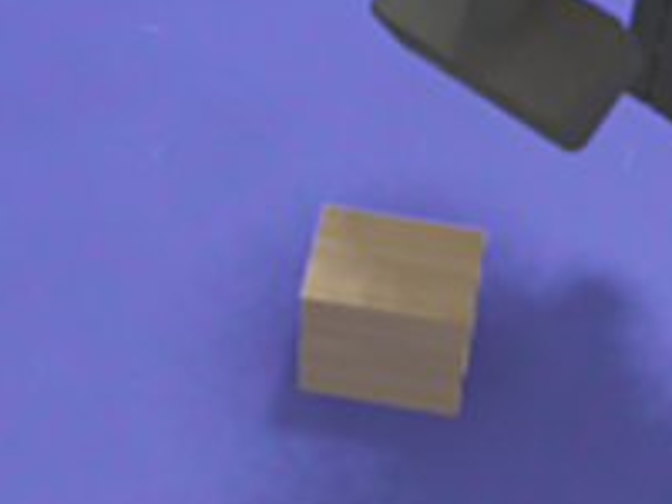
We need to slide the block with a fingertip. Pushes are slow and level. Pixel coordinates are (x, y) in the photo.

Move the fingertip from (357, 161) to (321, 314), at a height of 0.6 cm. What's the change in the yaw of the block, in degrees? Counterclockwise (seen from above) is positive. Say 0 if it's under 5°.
46
